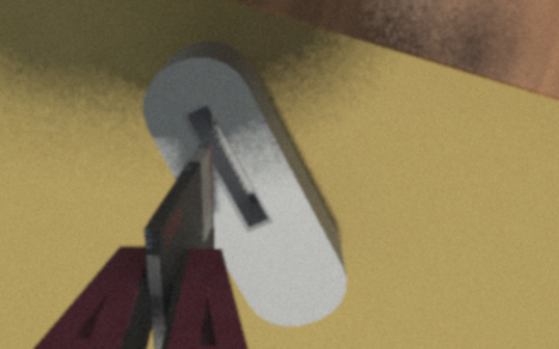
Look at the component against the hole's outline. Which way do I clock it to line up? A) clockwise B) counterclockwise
B
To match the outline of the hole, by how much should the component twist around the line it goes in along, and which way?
Anticlockwise, 26°.
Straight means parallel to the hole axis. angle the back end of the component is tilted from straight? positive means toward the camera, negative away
-3°
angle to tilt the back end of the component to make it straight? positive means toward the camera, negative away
+3°
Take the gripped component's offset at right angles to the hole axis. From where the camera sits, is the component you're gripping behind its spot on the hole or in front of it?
Behind
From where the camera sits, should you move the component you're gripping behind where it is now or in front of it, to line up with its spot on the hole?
In front
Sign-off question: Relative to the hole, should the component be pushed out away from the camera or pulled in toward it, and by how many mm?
In toward the camera, 1.3 mm
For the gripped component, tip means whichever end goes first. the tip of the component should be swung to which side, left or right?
left
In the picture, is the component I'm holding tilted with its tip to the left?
No
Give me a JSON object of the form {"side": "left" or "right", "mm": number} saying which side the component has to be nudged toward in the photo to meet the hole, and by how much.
{"side": "right", "mm": 2.0}
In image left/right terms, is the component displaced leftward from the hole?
Yes
